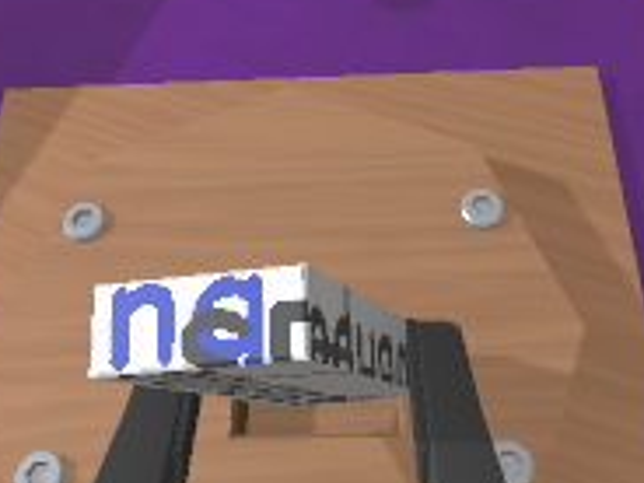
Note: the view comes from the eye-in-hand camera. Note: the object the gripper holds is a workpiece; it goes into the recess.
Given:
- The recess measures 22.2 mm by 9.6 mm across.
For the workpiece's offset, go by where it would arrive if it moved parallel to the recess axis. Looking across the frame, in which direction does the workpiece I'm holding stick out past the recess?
To the right.

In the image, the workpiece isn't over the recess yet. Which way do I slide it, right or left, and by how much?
Left, 6.0 mm

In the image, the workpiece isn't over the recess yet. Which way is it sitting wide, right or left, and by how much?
Right, 6.0 mm

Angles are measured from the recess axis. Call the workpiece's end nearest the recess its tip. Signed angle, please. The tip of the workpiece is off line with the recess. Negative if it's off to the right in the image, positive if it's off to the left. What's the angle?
-15°

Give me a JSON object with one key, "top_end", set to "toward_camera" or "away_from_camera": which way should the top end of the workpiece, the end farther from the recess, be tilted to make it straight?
{"top_end": "away_from_camera"}

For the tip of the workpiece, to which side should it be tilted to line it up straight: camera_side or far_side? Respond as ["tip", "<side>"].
["tip", "camera_side"]
